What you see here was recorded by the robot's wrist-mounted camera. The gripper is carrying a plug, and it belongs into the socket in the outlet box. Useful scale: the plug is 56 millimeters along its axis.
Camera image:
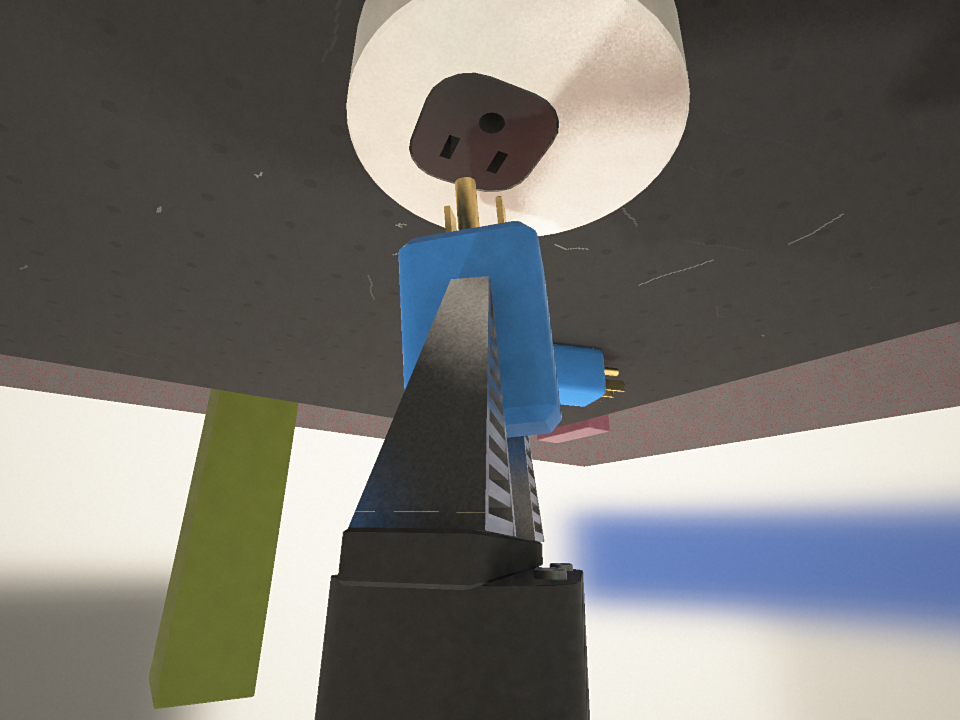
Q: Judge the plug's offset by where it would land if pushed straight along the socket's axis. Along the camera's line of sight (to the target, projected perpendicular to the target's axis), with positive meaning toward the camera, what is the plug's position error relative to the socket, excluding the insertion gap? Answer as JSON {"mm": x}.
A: {"mm": -3}
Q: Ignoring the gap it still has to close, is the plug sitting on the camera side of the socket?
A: No
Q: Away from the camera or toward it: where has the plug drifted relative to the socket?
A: Away from it
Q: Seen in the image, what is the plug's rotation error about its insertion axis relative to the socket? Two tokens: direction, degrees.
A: anticlockwise 34
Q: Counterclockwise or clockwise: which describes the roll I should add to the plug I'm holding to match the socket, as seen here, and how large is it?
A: Clockwise, 34°.
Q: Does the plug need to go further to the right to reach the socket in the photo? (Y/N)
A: Y
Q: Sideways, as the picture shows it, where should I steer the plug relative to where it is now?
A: Further right
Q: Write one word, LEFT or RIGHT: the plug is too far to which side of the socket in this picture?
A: LEFT
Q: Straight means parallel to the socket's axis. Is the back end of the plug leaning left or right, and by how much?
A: Right, 6°
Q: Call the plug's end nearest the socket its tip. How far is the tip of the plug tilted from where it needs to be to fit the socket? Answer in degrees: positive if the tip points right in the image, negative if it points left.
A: -6°
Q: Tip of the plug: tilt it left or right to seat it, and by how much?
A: Right by 6°
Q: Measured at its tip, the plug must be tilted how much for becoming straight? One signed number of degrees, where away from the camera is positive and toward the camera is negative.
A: +6°
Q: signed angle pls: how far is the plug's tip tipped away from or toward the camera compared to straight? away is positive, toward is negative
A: -6°
